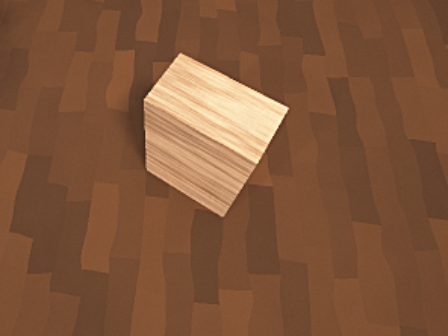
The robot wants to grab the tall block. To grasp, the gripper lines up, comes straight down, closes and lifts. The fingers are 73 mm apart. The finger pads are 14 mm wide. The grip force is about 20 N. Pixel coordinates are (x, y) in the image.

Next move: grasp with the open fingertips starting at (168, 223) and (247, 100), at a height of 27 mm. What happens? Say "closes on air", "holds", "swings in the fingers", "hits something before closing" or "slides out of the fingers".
holds
